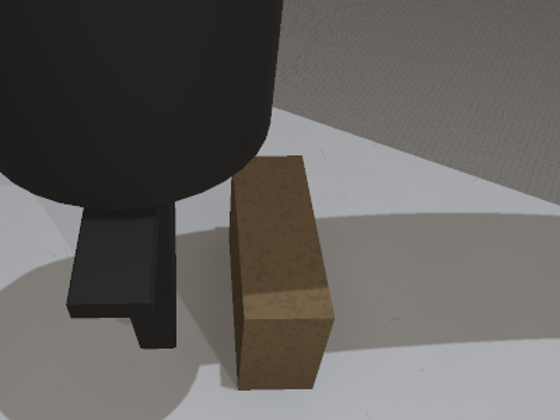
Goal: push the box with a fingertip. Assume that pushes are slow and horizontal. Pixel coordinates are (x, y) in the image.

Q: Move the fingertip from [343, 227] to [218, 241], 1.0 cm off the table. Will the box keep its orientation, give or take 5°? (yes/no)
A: no
